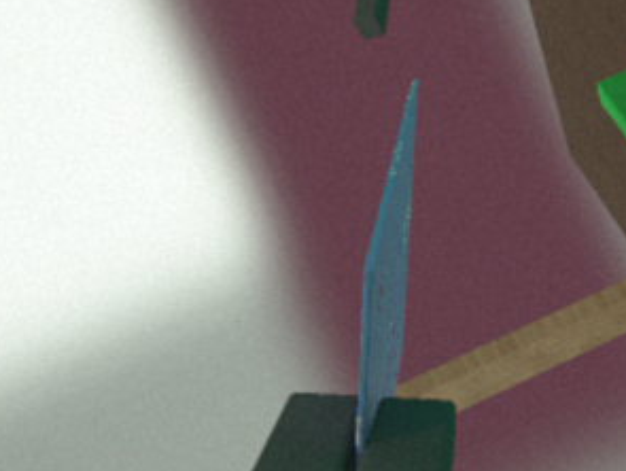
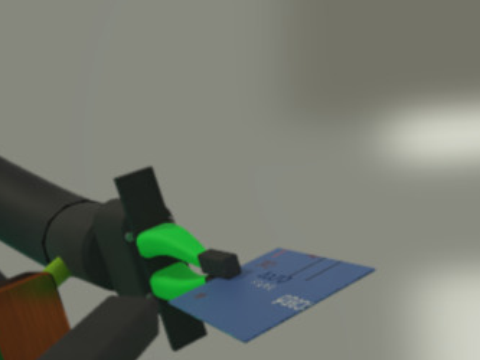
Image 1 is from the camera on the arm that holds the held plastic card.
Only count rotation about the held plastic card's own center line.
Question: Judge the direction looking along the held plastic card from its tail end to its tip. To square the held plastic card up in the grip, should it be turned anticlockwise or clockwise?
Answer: anticlockwise

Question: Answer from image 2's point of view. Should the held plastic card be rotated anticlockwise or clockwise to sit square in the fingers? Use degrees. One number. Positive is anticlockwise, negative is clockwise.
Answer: -2

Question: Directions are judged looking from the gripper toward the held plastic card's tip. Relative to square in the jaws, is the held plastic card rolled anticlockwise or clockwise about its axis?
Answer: clockwise

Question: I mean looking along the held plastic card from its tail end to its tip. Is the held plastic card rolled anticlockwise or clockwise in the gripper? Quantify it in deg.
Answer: clockwise, 2°

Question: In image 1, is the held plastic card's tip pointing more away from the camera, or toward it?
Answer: away
